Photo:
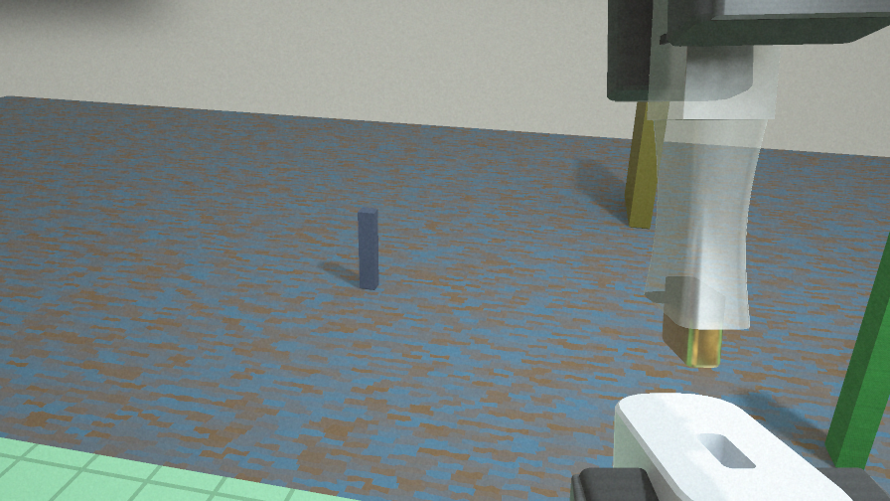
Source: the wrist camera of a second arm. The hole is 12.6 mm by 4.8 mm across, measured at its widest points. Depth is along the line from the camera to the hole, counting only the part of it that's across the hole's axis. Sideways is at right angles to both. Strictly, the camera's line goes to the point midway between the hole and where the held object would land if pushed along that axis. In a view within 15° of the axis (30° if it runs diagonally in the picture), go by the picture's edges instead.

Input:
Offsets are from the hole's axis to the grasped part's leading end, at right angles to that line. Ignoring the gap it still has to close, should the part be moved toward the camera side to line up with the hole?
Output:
No
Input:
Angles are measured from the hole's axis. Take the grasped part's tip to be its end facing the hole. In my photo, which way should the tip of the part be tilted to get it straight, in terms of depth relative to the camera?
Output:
Toward the camera
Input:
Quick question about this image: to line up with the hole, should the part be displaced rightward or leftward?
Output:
It should be displaced rightward.
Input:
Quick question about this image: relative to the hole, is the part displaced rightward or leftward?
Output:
It's displaced leftward.
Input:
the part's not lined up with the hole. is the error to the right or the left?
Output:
to the left
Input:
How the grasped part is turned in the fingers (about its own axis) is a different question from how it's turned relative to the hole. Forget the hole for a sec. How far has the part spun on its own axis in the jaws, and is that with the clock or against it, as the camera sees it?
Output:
2.8 degrees against the clock
